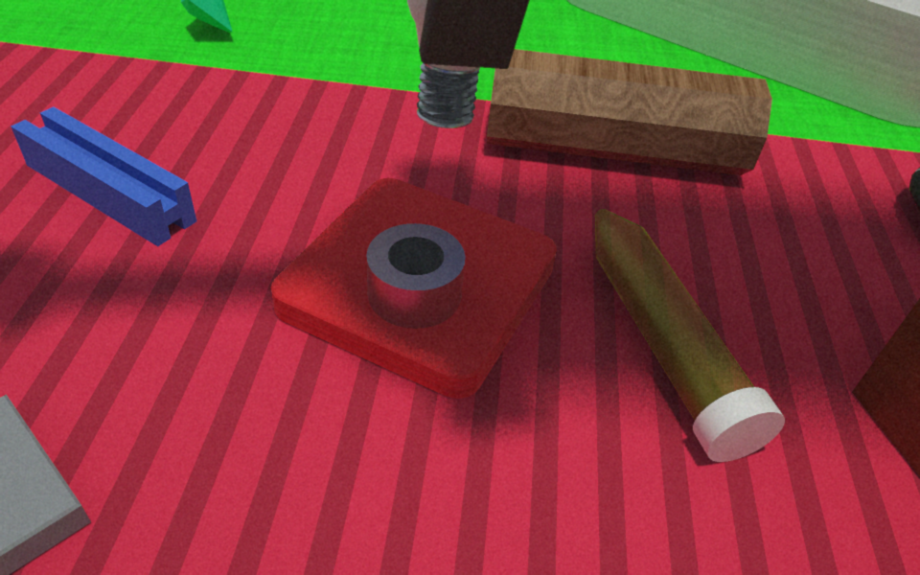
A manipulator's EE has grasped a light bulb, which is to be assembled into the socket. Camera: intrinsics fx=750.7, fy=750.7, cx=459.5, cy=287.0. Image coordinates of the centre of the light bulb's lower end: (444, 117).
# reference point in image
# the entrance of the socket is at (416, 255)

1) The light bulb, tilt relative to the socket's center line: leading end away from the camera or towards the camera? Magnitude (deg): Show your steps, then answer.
If it were straight, the light bulb would be seen about 58° from end-on
It's seen about 67° from end-on
Its rear end leans 67 - 58 = 9° away from the camera, so its leading end points towards the camera
So: 9° towards

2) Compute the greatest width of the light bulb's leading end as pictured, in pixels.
56

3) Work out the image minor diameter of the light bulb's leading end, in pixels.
23

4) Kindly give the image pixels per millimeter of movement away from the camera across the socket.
2.8

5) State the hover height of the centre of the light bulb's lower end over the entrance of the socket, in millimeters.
37.9

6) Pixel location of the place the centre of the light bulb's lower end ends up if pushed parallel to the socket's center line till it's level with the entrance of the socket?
(435, 253)
